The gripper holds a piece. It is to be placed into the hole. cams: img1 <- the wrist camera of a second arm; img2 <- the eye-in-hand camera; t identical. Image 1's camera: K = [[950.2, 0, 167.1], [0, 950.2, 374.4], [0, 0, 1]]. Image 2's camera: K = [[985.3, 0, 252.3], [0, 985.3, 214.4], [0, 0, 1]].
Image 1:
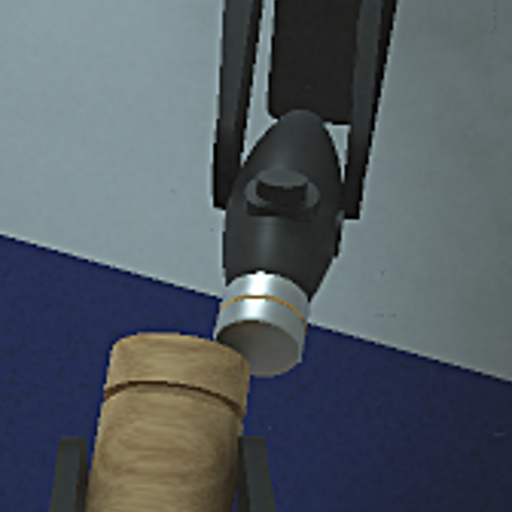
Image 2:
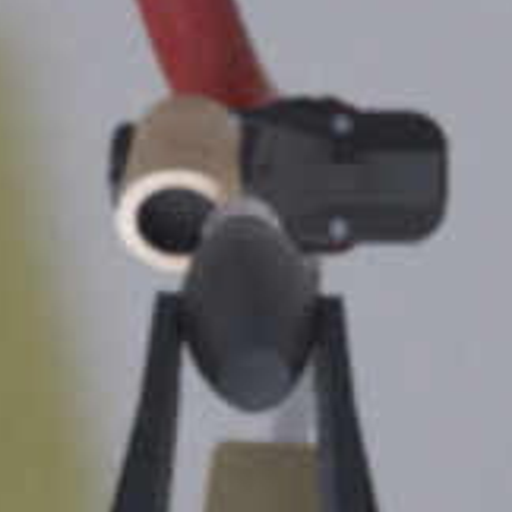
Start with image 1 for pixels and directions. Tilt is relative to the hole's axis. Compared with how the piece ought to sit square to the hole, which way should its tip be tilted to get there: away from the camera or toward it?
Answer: Away from the camera

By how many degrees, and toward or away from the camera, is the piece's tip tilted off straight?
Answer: 17.1 degrees, toward the camera.

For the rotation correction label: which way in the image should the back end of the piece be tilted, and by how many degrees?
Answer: Left, 4.2°

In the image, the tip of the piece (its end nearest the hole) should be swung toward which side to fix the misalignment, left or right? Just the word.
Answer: right

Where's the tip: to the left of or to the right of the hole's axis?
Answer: right

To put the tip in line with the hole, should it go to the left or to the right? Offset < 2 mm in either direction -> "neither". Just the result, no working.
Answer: left

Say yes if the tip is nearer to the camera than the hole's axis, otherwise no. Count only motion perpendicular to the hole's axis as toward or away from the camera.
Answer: yes

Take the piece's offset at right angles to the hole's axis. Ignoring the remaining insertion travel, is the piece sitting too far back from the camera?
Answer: No.
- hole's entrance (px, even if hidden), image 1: (180, 361)
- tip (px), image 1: (256, 349)
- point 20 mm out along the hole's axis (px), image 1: (198, 244)
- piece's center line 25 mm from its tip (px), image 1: (280, 234)
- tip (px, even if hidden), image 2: (242, 235)
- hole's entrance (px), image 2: (178, 222)
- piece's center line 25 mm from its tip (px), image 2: (247, 291)
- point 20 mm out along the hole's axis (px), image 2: (169, 297)
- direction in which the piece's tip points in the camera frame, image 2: [-0.04, -0.31, 0.95]
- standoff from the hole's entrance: 3 mm
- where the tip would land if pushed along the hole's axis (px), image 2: (242, 224)
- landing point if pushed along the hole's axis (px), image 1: (254, 368)

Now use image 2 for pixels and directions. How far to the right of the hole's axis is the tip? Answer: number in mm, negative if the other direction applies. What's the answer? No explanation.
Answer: +11

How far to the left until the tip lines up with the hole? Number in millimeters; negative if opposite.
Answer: +11
